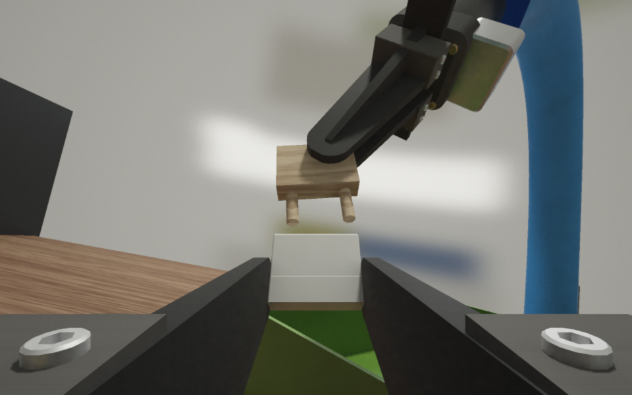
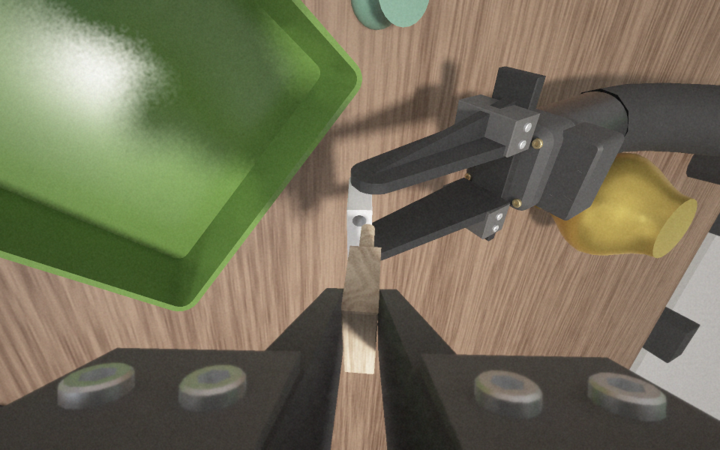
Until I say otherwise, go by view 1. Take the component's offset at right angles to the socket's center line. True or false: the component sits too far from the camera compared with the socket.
False
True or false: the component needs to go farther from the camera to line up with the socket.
True
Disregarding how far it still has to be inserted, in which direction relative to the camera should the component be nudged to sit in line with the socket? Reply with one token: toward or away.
away
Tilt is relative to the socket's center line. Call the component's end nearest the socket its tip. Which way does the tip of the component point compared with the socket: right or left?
Right
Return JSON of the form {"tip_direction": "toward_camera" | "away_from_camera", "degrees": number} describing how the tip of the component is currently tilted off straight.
{"tip_direction": "toward_camera", "degrees": 3}
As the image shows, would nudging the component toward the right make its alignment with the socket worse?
Yes
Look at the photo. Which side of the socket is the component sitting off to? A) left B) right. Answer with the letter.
B
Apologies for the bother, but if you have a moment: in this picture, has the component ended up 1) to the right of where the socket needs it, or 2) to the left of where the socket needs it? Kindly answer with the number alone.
1
